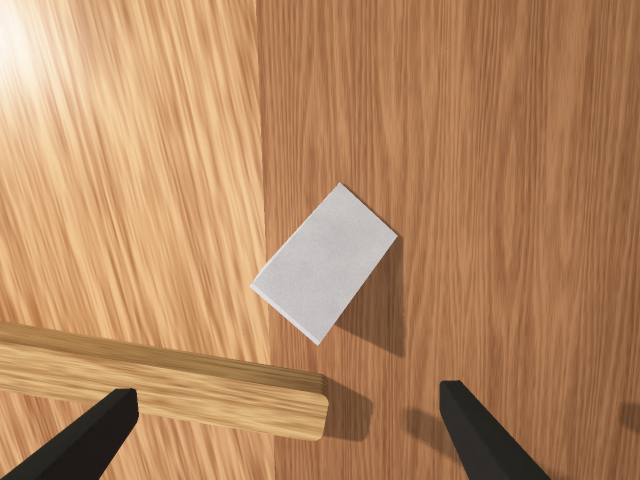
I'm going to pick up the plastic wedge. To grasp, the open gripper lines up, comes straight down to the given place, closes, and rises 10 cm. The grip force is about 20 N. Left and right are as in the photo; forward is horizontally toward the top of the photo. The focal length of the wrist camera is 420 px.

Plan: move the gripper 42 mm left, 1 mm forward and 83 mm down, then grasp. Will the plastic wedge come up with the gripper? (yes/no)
no

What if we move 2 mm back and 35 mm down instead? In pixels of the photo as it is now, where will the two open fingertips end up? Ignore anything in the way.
(175, 361) and (414, 355)

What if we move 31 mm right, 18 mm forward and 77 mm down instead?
(265, 287) and (461, 281)

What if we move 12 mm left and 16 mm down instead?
(124, 379) and (394, 372)

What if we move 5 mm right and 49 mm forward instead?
(142, 254) and (461, 245)

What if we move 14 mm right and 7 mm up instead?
(172, 415) and (490, 408)

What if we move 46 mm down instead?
(184, 345) and (410, 339)

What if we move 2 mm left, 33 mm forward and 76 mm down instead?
(197, 257) and (395, 251)
